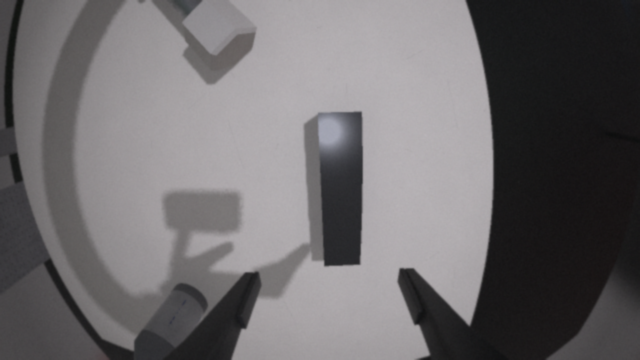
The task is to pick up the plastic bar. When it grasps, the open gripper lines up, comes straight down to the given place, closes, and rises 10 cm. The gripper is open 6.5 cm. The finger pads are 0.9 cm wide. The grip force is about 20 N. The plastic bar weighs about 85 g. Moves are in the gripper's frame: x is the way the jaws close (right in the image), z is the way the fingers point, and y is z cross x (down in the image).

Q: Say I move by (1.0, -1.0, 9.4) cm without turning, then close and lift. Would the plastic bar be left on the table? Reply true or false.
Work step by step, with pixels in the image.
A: Open fingertips: (300, 195) and (379, 193)
Their height above the table: 1.1 cm
Way in: clear.
The fingers overlap it by 1.3 cm from their tips.
Width at the pads: 3.0 cm
Once gripped, the pads press on it head-on.
Weight: about 85 g
Center of mass: (341, 192), 0.2 cm horizontally from the middle of where it's gripped
The pads can hold that.
Answer: false

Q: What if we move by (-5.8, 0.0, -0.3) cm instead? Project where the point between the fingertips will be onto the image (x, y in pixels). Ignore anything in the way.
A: (210, 277)

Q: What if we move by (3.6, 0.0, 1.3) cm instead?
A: (397, 258)

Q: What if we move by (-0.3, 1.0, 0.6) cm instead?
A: (322, 287)

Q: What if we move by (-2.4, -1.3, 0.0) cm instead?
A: (274, 256)

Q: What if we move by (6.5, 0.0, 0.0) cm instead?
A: (457, 266)

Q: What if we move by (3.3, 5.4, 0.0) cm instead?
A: (384, 341)

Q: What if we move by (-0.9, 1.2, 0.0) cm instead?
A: (311, 298)
